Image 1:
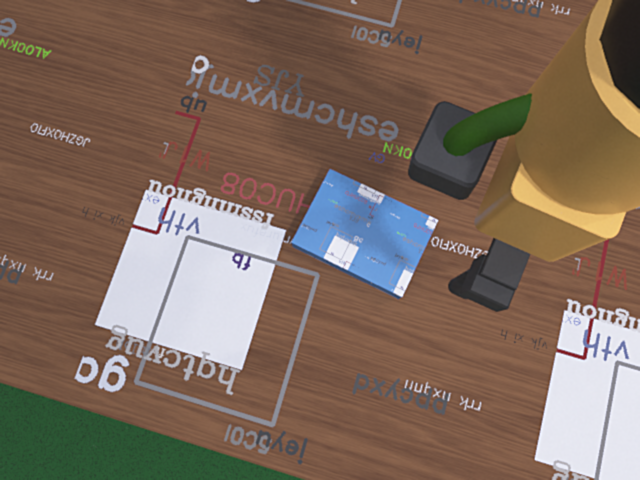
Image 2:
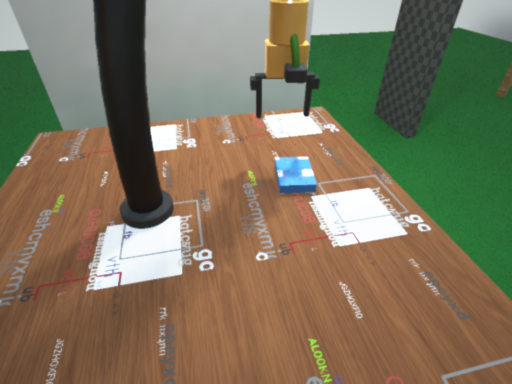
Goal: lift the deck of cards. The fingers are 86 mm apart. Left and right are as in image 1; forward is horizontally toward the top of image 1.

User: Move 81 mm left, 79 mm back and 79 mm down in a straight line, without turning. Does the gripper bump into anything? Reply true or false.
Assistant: false
